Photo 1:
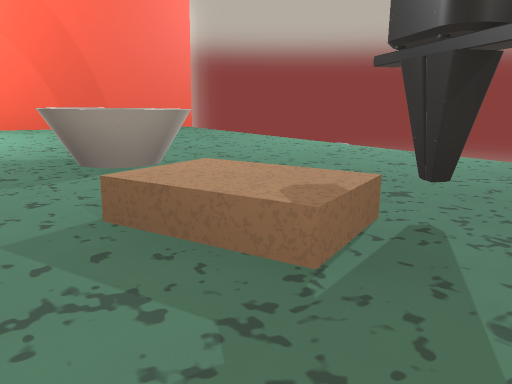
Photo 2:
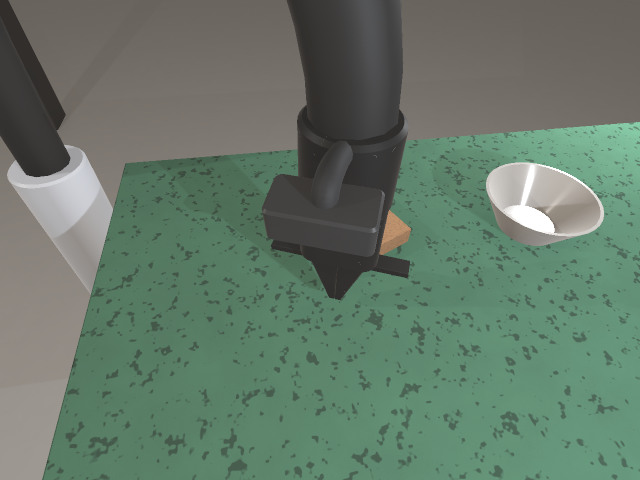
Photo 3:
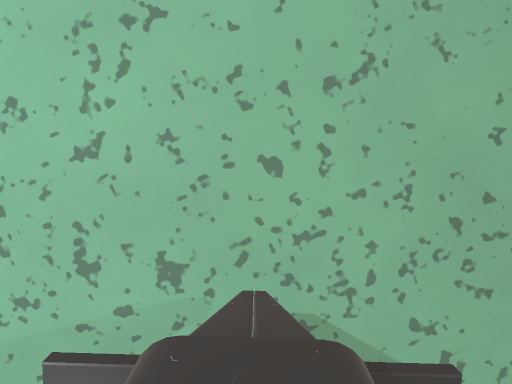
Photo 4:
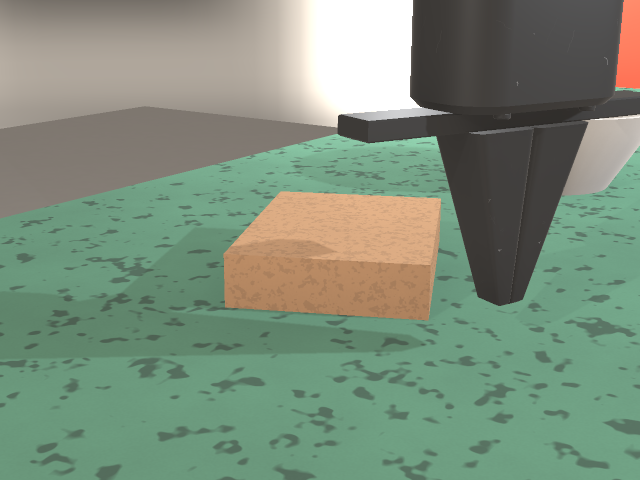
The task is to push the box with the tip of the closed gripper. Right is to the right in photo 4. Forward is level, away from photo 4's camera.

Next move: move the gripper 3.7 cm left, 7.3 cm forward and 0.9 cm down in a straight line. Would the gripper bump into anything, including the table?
Yes.
